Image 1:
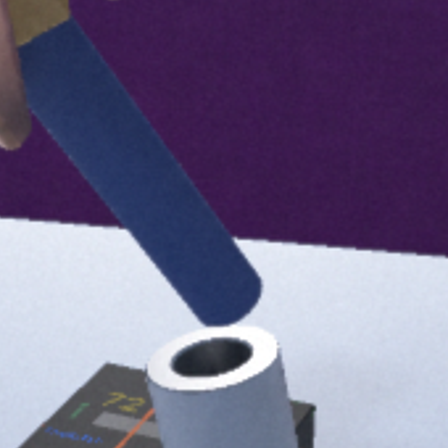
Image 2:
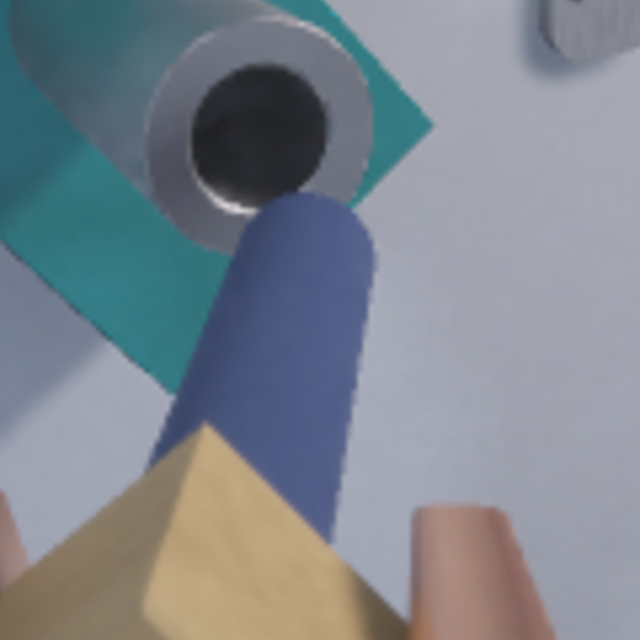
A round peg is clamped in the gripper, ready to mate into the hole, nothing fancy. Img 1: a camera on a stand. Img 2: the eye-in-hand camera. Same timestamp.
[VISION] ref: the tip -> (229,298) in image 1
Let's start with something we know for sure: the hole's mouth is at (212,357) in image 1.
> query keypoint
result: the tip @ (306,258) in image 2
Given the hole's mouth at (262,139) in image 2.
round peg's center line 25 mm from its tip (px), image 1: (153,197)
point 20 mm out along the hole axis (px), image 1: (190,251)
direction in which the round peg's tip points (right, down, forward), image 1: [0.45, 0.54, 0.71]
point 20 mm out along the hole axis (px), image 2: (343,198)
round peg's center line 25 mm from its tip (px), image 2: (276,364)
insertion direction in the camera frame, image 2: [-0.46, -0.22, 0.86]
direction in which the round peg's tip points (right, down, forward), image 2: [-0.01, -0.22, 0.98]
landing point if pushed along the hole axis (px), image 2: (256,216)
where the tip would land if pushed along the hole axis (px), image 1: (242,367)
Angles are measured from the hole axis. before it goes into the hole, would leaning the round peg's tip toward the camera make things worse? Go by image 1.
no
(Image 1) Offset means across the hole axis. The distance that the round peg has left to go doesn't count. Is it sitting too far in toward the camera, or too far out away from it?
Too far in toward the camera
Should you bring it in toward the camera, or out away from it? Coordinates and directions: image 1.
Out away from it
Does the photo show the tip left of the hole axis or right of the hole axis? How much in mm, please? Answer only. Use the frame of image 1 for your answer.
4.8 mm right
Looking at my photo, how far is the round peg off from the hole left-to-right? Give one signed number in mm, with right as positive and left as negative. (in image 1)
+4.8 mm
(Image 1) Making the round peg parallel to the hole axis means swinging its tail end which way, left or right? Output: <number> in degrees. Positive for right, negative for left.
+20
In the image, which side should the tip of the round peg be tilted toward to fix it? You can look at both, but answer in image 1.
Left
